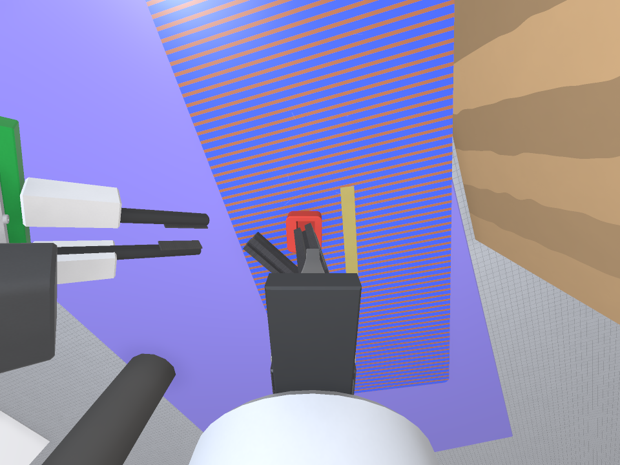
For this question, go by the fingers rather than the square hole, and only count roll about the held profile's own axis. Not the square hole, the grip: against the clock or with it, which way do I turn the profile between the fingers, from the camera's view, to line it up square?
with

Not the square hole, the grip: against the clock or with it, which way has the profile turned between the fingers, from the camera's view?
against

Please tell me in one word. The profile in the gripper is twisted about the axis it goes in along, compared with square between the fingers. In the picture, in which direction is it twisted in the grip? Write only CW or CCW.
CCW

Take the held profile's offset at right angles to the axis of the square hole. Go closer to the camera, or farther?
Closer.

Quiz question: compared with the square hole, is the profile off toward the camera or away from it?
Away from it

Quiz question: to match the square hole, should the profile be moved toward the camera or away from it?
Toward it

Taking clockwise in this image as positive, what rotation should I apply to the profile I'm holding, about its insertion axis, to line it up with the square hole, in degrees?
+22.3°

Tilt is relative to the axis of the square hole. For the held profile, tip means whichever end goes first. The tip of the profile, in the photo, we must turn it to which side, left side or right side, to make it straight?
right
